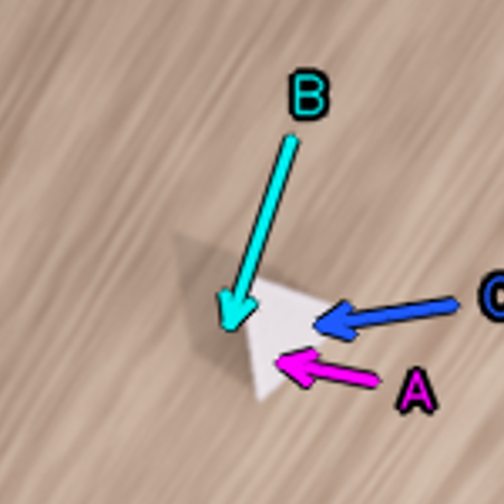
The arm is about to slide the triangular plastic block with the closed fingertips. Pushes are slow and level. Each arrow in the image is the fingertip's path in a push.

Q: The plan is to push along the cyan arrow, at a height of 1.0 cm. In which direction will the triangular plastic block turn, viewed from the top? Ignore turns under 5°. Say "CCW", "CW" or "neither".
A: CCW
